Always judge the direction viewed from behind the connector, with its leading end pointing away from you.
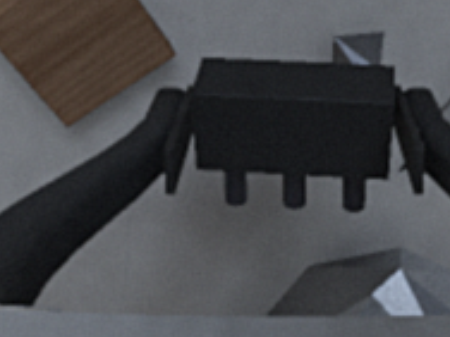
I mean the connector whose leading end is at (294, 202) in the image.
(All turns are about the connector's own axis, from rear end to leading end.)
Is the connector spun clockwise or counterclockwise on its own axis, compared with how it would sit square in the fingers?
Clockwise
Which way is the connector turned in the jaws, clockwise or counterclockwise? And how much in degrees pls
Clockwise, 5°
